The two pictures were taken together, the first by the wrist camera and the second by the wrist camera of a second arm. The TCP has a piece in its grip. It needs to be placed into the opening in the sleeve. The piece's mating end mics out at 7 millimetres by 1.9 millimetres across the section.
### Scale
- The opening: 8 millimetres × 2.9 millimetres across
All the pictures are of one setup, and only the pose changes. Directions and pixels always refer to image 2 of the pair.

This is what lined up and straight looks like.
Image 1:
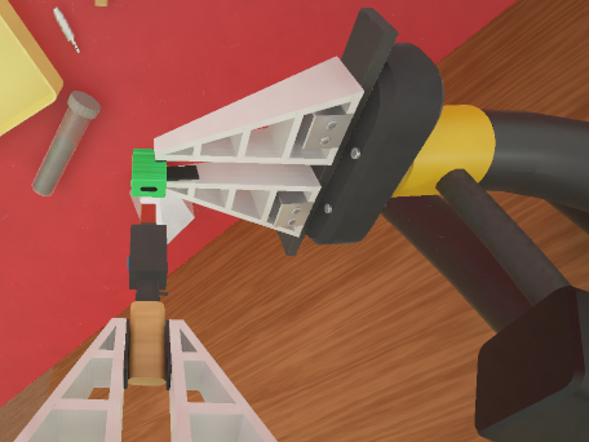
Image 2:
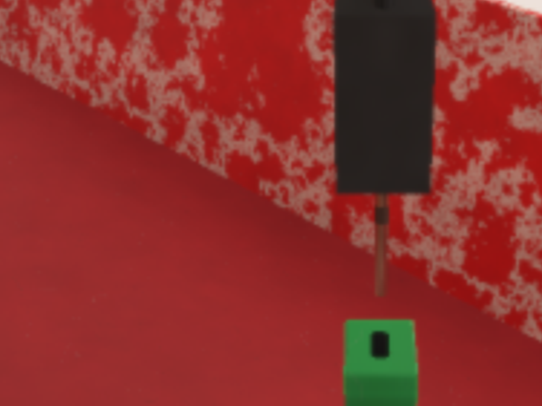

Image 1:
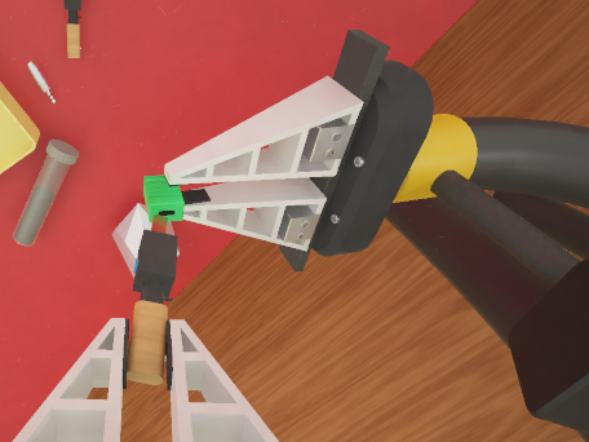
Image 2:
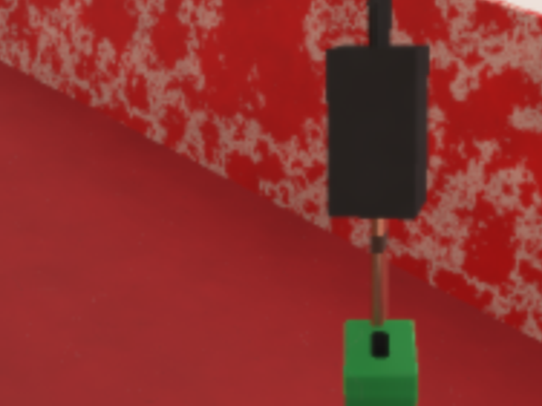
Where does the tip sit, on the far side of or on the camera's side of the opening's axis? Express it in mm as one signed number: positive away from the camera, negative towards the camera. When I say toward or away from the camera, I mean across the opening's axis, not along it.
+3.3
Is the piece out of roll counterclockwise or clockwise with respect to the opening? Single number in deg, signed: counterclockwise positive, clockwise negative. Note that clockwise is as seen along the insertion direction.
-10.3
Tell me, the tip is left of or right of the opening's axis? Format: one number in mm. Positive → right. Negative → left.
-0.2
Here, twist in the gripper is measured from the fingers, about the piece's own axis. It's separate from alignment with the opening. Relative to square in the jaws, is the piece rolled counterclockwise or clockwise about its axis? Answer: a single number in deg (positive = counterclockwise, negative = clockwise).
-9.9
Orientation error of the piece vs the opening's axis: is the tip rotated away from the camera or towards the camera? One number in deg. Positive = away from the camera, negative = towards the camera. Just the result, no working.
-11.9
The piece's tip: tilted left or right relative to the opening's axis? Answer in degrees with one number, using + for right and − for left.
+0.5
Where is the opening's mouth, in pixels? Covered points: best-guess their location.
(380, 344)
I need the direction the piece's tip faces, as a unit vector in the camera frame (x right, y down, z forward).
[0.00, 0.96, 0.27]

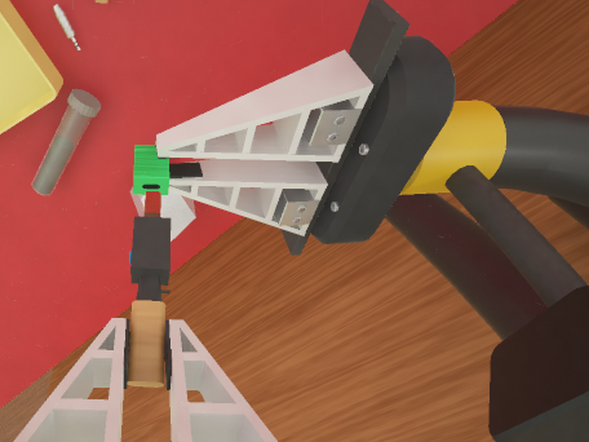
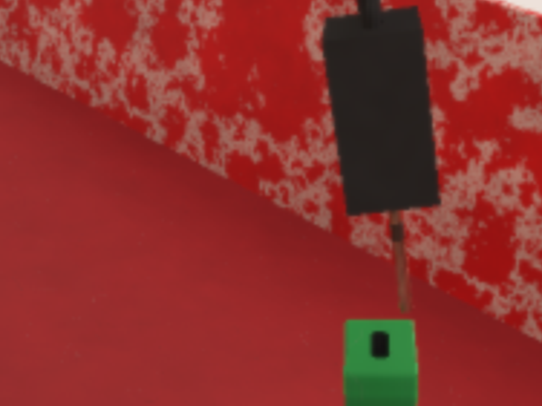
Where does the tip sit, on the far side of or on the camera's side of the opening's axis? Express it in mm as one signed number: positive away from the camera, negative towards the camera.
-0.7
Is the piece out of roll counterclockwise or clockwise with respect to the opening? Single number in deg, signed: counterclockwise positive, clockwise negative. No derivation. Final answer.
0.0
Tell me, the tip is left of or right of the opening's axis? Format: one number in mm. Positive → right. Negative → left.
+3.8
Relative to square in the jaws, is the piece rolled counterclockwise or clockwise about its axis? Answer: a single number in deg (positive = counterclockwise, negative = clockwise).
+0.1
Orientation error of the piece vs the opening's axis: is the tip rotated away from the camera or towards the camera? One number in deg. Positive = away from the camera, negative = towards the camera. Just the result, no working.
-1.3
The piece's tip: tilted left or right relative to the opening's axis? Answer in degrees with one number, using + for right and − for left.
+7.5
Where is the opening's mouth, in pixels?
(380, 344)
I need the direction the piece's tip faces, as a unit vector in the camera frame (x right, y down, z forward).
[0.13, 0.89, 0.43]

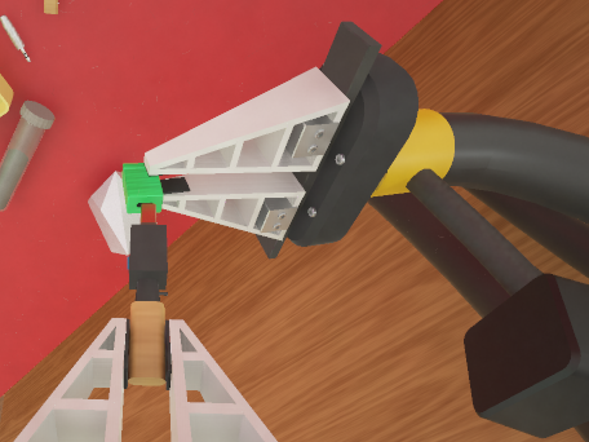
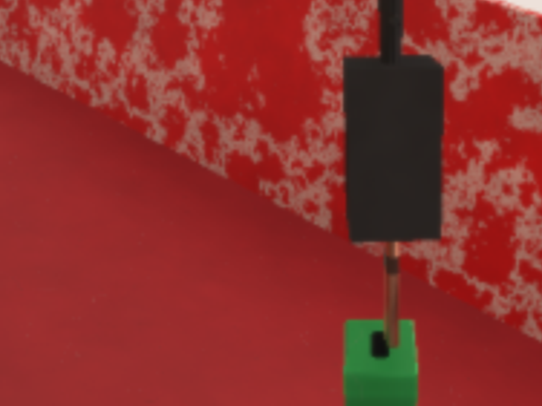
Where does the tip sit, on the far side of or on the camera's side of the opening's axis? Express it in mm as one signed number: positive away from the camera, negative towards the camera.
-1.1
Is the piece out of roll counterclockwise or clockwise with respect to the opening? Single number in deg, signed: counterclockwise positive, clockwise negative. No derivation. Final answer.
+3.4
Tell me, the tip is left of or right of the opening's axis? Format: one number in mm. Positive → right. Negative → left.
+1.7
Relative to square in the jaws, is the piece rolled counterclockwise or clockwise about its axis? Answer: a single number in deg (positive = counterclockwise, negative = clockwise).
0.0
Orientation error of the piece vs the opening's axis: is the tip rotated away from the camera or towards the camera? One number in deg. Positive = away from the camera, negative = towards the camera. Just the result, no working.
-8.4
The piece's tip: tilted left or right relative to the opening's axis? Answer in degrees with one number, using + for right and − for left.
+1.0
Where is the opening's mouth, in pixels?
(380, 344)
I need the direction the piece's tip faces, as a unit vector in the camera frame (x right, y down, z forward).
[0.01, 0.95, 0.33]
